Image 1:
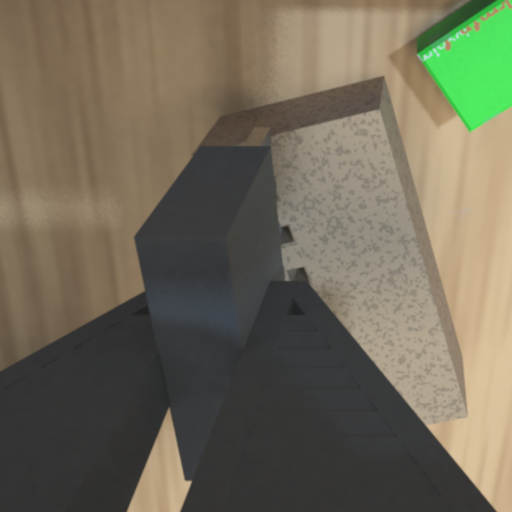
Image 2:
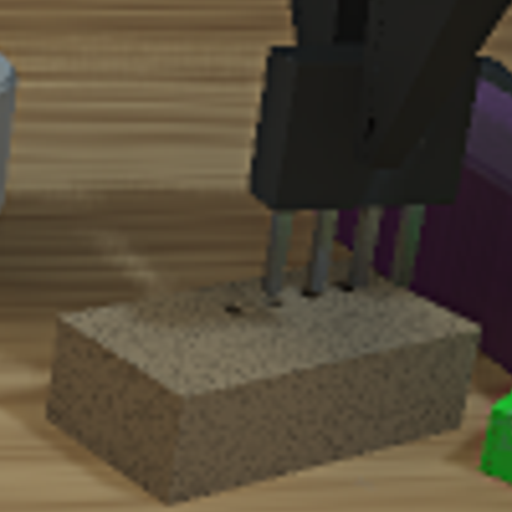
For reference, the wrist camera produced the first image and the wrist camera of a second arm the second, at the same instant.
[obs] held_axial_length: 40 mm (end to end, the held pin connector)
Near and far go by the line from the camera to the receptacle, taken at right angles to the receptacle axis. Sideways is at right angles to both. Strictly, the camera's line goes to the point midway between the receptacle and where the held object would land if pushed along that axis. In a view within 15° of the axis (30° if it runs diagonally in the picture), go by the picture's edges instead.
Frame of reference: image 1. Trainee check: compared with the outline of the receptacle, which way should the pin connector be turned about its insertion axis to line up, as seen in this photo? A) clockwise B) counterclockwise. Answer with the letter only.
B

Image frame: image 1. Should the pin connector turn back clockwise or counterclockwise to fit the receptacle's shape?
counterclockwise

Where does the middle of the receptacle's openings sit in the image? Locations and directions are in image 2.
(291, 297)

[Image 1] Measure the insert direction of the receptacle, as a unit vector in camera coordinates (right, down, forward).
[0.00, -0.46, 0.89]

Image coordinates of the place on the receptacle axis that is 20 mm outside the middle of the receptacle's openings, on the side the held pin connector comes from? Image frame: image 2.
(310, 181)

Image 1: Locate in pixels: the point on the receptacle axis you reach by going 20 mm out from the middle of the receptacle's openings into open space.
(267, 330)

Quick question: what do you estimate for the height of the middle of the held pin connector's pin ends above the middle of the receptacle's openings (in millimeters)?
0.2

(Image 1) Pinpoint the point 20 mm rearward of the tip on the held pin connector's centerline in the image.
(243, 273)

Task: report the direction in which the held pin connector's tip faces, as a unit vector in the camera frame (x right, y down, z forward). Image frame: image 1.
[0.00, -0.46, 0.89]

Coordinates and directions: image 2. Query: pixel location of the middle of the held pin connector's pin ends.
(335, 287)

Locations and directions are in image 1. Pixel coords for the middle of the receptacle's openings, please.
(289, 257)

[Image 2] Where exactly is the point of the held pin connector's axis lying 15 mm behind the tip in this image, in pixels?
(350, 202)

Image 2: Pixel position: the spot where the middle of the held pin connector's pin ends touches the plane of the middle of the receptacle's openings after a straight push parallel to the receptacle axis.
(335, 288)

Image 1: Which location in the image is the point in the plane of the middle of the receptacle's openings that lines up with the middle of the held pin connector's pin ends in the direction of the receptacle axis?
(270, 206)

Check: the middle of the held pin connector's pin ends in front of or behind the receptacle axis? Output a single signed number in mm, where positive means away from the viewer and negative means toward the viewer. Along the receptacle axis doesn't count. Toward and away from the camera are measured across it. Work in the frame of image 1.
-7.9

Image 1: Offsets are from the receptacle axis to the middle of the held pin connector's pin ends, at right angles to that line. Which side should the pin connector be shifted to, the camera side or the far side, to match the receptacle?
The far side, 7.9 mm.

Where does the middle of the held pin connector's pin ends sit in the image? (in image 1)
(270, 206)

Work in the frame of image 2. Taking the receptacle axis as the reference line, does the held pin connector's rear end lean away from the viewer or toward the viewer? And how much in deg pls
0°
